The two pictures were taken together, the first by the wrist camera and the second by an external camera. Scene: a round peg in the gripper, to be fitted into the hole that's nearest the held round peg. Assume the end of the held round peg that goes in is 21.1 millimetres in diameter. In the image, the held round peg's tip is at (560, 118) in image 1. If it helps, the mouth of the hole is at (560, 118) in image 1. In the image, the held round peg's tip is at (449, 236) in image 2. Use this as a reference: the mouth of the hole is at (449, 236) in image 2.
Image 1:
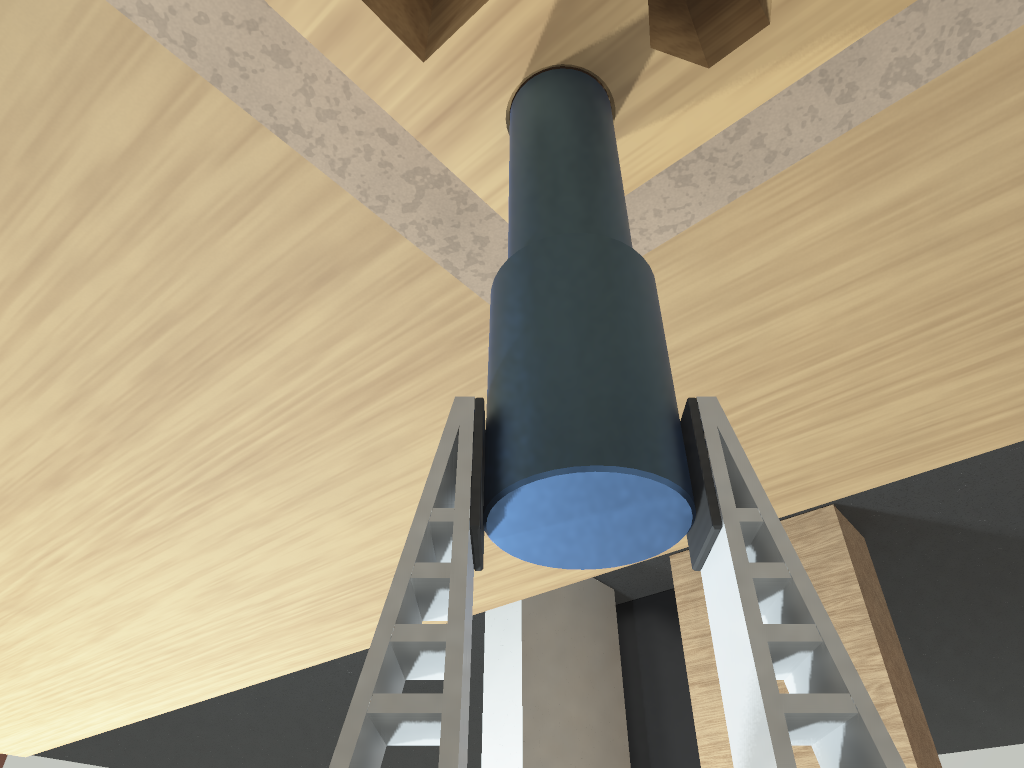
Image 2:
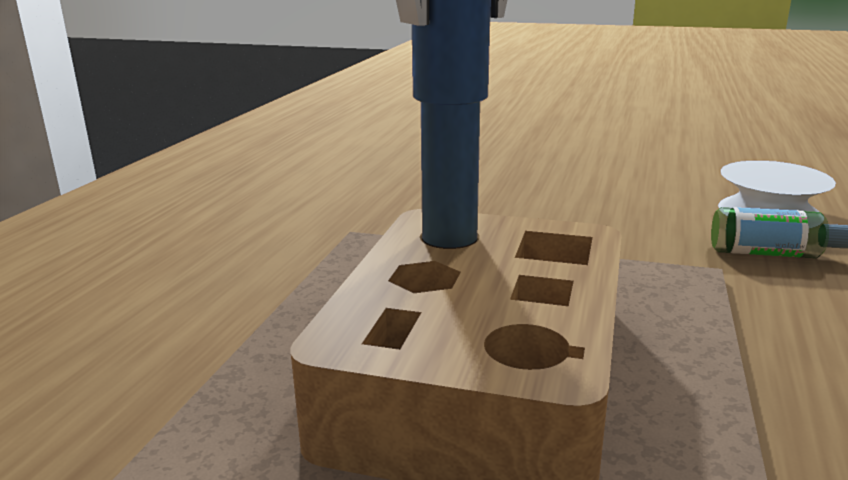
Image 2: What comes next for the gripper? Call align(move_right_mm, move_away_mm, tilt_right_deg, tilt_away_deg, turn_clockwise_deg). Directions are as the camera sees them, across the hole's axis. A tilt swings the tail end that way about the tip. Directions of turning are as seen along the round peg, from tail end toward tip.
align(-0.1, 0.1, 0, 0, 0)
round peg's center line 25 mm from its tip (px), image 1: (565, 191)
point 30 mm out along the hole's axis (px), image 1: (567, 207)
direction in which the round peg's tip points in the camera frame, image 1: [0.00, -0.78, 0.62]
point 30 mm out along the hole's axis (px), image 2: (449, 160)
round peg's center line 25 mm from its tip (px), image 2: (450, 173)
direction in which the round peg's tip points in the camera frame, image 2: [0.01, 0.92, 0.40]
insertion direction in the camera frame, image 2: [0.01, 0.92, 0.40]
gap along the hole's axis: 0.2 mm
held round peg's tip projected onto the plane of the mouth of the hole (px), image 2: (449, 236)
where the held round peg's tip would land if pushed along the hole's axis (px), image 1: (560, 117)
